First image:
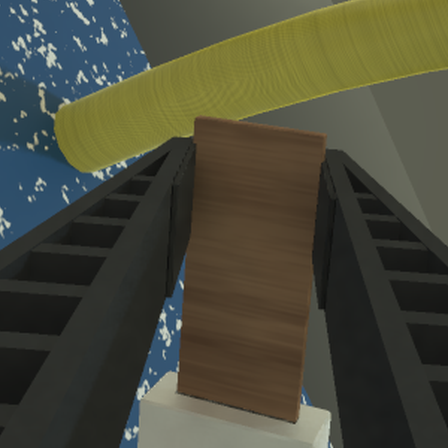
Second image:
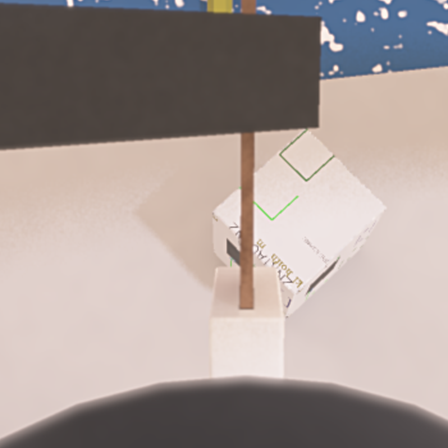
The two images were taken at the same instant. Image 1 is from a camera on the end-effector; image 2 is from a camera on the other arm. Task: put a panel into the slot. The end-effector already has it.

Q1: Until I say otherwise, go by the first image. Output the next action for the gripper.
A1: It's lined up and straight, so push it straight in.
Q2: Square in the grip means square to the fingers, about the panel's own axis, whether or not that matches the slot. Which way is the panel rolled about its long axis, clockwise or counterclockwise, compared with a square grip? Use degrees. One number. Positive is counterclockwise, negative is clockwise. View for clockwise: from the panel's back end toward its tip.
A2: -18
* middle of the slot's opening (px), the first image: [235, 404]
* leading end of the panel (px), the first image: [236, 404]
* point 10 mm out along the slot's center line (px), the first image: [240, 348]
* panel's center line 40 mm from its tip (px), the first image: [256, 169]
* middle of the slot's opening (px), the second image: [246, 289]
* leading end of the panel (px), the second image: [246, 289]
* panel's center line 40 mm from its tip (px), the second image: [248, 37]
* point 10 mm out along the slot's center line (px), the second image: [246, 230]
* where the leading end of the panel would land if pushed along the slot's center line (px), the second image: [246, 290]
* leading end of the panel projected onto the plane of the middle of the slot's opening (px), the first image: [236, 405]
